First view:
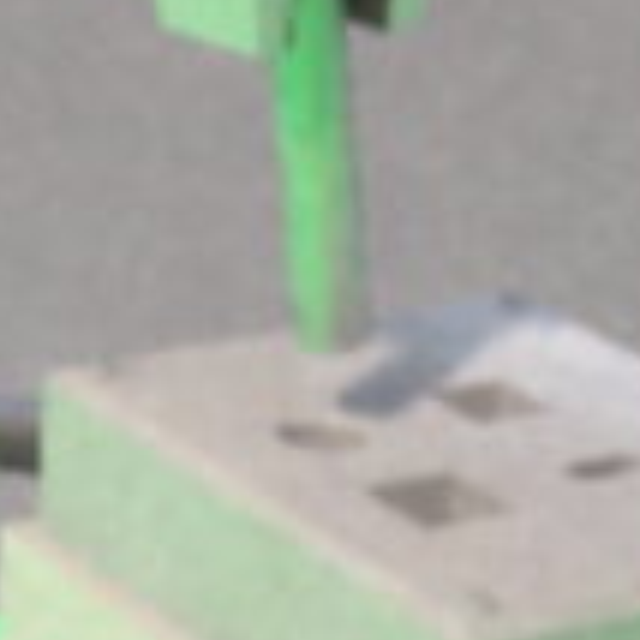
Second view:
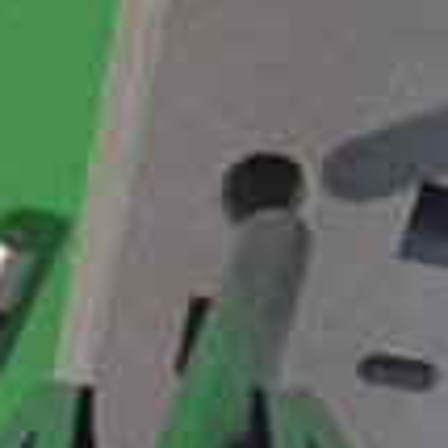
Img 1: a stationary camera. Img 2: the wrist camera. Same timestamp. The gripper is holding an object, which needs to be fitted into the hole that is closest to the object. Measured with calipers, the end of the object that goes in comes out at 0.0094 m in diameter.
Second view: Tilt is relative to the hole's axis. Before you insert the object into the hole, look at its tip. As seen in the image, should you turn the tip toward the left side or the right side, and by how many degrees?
The left side, 13 degrees
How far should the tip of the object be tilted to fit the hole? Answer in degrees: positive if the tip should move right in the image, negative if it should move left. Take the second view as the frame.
-13°
